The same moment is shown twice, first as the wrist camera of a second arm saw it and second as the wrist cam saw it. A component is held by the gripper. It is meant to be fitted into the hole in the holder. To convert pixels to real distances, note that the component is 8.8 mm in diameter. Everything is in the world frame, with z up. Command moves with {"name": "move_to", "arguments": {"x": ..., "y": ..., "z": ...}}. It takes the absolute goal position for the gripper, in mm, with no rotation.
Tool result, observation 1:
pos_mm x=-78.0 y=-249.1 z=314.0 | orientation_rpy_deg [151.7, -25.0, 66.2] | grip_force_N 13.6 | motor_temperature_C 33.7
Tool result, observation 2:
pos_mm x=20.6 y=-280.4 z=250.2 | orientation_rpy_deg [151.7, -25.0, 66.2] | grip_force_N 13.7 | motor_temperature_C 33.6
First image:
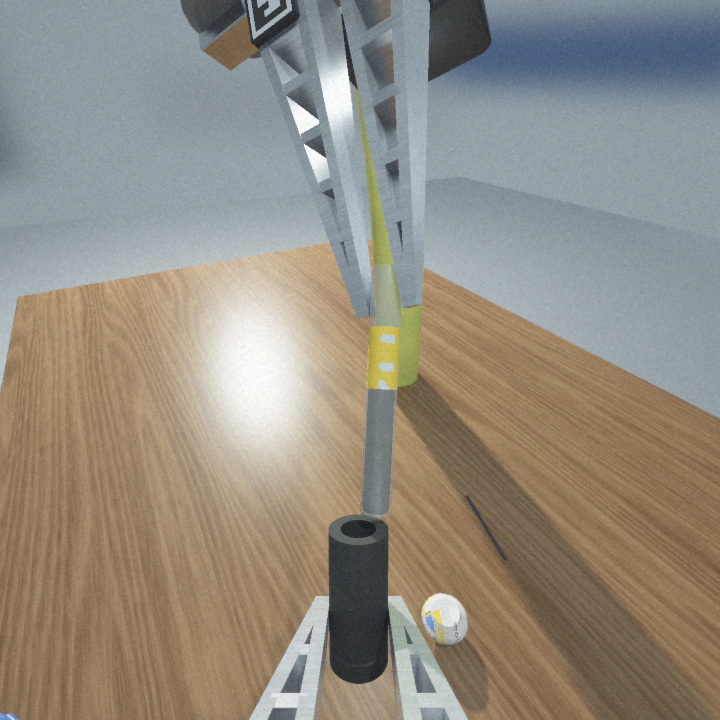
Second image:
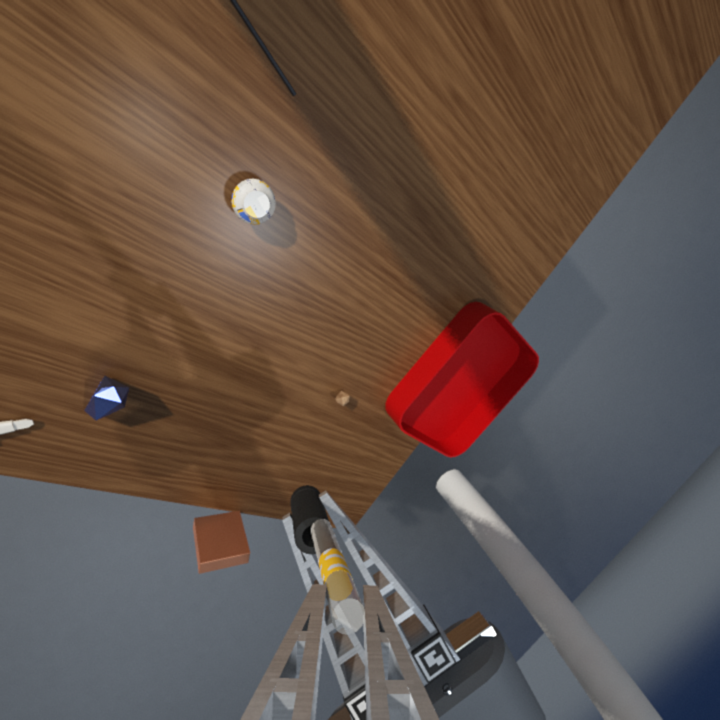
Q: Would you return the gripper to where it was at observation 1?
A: {"name": "move_to", "arguments": {"x": -78.0, "y": -249.1, "z": 314.0}}
